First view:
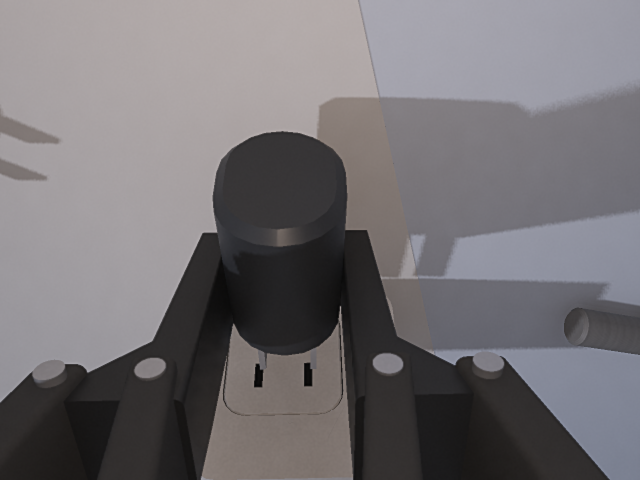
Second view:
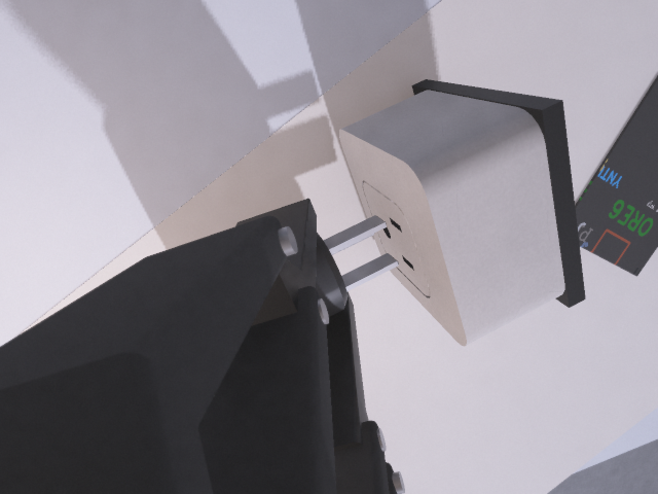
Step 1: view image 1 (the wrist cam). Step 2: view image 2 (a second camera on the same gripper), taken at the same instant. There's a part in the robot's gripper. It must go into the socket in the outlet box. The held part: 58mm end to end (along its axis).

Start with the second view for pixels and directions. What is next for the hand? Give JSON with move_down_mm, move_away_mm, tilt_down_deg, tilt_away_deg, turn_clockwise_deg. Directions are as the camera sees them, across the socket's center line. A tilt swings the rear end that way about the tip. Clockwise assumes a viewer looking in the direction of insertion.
{"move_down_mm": 2.7, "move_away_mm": -2.1, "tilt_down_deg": 0, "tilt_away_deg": 3, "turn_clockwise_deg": 0}
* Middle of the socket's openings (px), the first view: [284, 357]
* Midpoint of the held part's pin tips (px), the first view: [289, 341]
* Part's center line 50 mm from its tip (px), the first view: [281, 207]
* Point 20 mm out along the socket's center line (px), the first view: [279, 311]
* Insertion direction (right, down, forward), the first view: [0.01, 0.69, 0.73]
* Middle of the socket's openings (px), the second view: [394, 237]
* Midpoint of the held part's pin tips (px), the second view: [380, 233]
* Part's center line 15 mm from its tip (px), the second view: [333, 256]
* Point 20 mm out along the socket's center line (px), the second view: [331, 268]
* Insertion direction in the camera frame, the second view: [0.89, -0.43, 0.11]
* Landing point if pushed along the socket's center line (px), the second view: [388, 229]
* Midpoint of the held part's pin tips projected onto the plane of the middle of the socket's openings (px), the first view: [289, 347]
